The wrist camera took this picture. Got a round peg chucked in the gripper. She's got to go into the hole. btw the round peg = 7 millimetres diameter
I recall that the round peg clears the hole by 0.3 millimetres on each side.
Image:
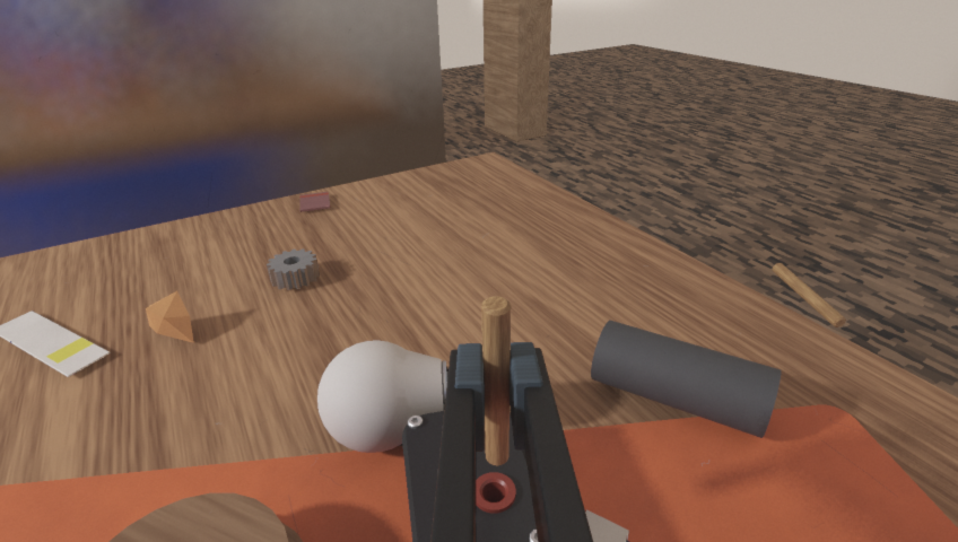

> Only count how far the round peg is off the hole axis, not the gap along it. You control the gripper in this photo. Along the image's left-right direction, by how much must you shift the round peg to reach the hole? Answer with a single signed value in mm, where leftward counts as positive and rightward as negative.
+1.1 mm
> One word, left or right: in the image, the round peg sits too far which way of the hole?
right
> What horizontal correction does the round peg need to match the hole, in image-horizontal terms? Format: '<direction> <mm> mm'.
left 1.1 mm
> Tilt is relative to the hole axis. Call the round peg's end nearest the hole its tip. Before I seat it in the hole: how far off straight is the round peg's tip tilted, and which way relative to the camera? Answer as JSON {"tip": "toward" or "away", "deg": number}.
{"tip": "away", "deg": 5}
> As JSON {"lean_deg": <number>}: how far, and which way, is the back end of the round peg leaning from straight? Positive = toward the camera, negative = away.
{"lean_deg": 5}
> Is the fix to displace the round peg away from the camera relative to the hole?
Yes
